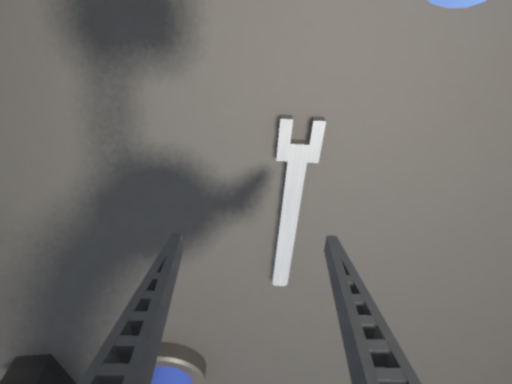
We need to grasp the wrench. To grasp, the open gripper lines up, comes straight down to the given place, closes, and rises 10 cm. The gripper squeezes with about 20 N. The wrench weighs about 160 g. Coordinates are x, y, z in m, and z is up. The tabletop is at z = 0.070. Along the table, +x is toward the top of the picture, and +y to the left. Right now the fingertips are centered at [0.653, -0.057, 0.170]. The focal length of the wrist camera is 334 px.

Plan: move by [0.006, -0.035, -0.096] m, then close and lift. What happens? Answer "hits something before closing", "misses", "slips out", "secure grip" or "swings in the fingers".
secure grip

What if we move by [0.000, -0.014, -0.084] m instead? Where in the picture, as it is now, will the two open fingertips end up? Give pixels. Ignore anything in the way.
[226, 155] and [325, 157]

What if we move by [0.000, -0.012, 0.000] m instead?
[209, 240] and [352, 243]
